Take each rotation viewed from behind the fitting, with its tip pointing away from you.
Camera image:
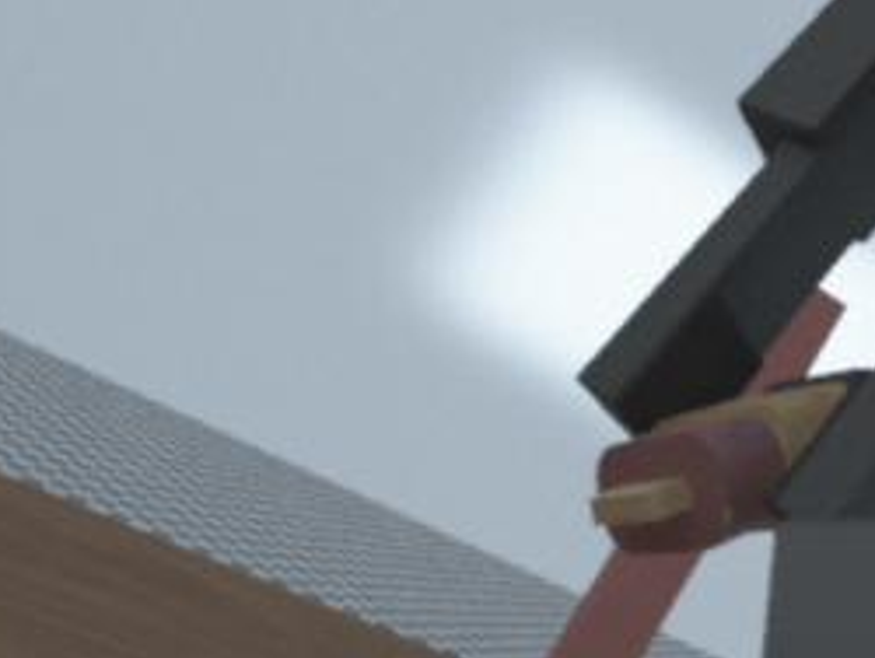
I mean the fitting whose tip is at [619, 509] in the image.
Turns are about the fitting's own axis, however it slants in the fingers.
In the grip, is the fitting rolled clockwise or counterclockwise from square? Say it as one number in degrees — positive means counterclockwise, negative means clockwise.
-31.6
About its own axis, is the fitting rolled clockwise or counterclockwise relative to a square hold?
clockwise
